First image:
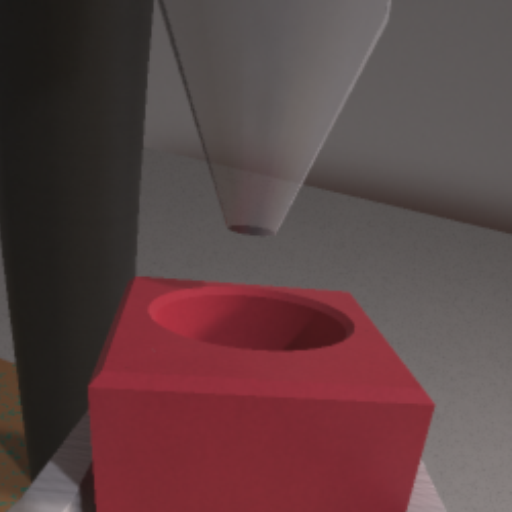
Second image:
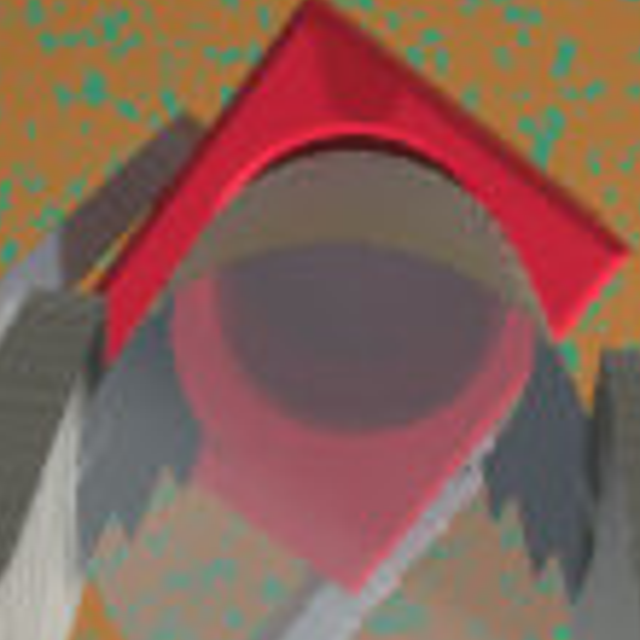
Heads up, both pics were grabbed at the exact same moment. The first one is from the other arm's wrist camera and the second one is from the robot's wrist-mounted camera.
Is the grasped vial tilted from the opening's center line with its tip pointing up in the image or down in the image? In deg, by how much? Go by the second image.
Up, 1 deg
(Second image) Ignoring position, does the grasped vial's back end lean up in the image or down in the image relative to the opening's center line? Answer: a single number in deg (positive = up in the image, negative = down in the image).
-1
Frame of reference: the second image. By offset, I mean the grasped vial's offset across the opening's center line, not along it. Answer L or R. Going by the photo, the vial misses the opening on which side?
R
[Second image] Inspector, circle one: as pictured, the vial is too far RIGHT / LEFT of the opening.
Right
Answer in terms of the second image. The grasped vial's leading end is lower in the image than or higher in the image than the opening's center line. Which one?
Higher
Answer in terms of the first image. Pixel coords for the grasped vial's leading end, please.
(251, 230)
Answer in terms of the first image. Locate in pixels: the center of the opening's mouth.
(252, 314)
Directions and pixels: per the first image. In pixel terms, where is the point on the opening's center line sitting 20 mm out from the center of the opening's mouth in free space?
(264, 168)
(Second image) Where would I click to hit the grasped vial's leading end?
(358, 276)
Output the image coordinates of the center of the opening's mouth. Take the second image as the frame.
(354, 283)
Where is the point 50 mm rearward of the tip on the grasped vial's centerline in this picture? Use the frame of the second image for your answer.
(346, 411)
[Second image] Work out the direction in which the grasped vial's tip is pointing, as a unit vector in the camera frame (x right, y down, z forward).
[-0.01, -0.28, 0.96]
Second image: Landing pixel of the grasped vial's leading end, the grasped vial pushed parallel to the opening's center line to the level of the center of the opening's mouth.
(361, 258)
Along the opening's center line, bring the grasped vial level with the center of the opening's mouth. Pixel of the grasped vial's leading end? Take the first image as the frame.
(245, 309)
